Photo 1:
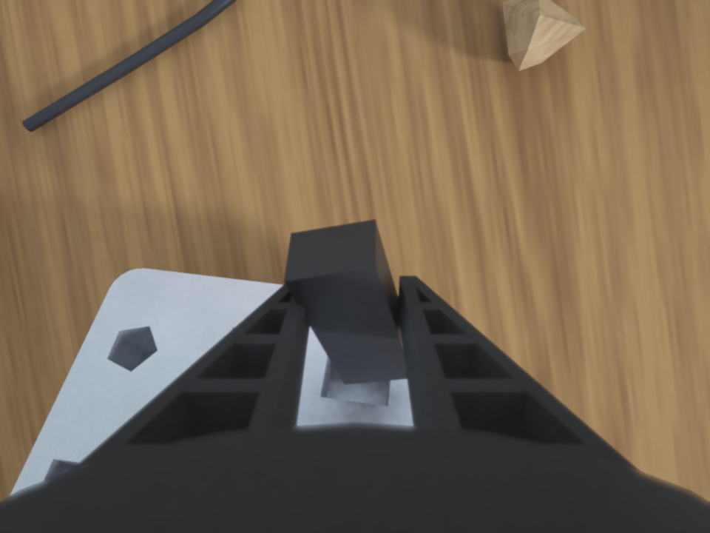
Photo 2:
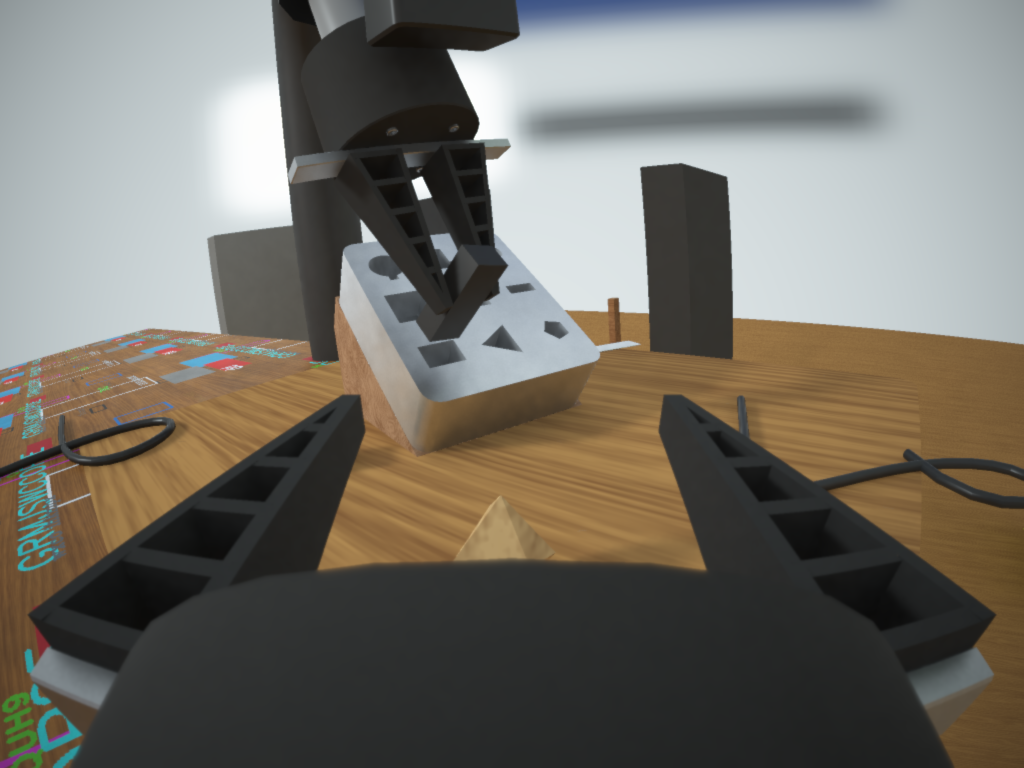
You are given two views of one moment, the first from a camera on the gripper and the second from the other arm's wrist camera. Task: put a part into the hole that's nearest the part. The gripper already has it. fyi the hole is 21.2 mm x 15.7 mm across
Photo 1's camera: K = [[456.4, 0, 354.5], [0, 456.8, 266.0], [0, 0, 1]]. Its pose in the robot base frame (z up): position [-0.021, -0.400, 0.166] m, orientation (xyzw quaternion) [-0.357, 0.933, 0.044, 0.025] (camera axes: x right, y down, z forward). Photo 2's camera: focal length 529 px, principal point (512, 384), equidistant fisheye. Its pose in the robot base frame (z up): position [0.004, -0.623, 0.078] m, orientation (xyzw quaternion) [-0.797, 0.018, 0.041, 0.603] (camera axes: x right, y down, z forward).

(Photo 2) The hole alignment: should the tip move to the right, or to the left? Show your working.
Tip at (437, 330), hole at (441, 353)
Gap along the axis ≈ 17.5 mm
Pushed straight in, it lands at (431, 355)
Its miss has a component of 9.3 px to the left
Scale that way ≈ 1.95 px/mm
Offset = 9.3 / 1.95 = 4.8 mm
=> Right
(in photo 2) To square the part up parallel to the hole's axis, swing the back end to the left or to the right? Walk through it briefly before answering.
Tip at (437, 330)
30 mm back along its center line: (466, 284)
If it were straight, that would be at (448, 280)
The difference has a component of 17.9 px to the right
At about 2.2 px/mm, that's 17.9 / 2.2 = 8.1 mm
Its back end leans asin(8.1 / 30) = 16° that way, so its tip points to the left
=> Left
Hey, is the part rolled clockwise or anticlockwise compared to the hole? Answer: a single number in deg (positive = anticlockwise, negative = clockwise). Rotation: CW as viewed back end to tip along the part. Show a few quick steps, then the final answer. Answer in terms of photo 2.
Across its tip, its midline runs from (430, 320) to (444, 340)
Matched to the hole, that would run from (432, 320) to (442, 340)
So it's rolled about 8° anticlockwise
=> 8
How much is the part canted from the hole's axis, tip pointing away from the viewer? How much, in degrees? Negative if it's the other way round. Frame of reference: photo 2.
-3
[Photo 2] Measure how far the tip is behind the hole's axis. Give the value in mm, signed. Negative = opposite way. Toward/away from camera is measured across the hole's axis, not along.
-3.2
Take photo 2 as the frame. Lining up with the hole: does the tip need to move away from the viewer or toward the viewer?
Away
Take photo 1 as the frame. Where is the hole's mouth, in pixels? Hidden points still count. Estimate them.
(357, 376)
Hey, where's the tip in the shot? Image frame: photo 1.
(377, 359)
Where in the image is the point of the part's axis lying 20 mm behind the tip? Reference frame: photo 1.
(361, 322)
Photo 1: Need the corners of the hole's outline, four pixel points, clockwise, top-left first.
(328, 349), (392, 357), (388, 406), (320, 396)
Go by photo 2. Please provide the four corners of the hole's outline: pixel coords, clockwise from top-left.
(417, 347), (453, 339), (466, 359), (429, 368)
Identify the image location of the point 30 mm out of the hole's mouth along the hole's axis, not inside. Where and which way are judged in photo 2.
(452, 308)
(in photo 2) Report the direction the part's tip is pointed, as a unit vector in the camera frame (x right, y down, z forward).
[-0.51, 0.63, 0.58]
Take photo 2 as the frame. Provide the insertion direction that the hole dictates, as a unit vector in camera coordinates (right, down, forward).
[-0.26, 0.67, 0.69]
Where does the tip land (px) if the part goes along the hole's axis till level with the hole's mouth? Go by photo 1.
(375, 379)
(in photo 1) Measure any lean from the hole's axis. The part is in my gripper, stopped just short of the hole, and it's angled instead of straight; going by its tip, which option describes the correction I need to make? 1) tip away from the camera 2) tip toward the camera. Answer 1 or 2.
1
